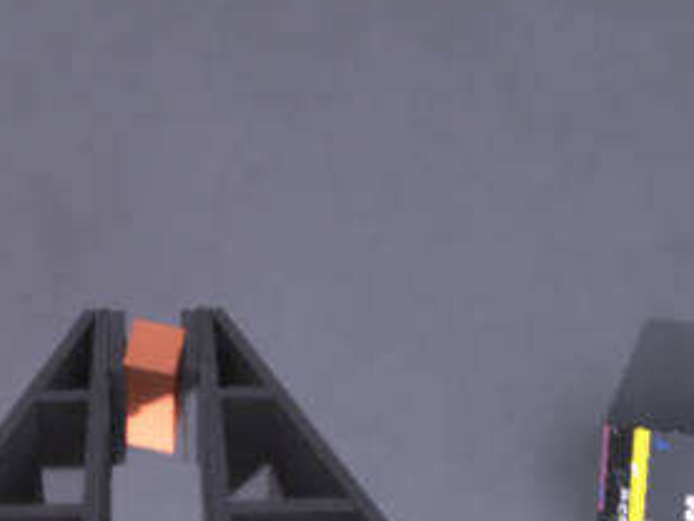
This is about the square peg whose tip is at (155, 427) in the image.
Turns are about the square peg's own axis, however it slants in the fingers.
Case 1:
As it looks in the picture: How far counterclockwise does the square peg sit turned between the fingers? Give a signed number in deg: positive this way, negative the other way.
-14
